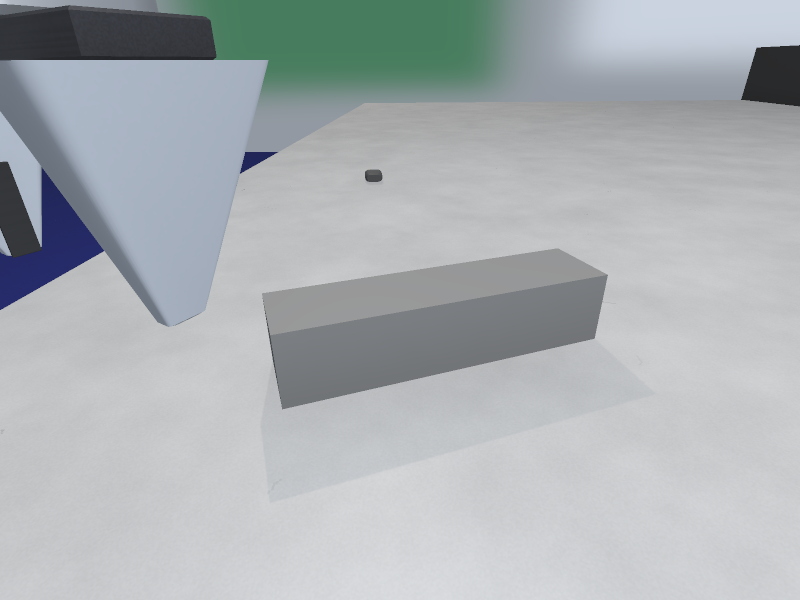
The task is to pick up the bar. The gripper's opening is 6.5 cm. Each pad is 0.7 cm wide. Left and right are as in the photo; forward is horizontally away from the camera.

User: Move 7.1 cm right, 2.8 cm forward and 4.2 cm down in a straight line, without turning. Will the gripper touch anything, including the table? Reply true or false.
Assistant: true
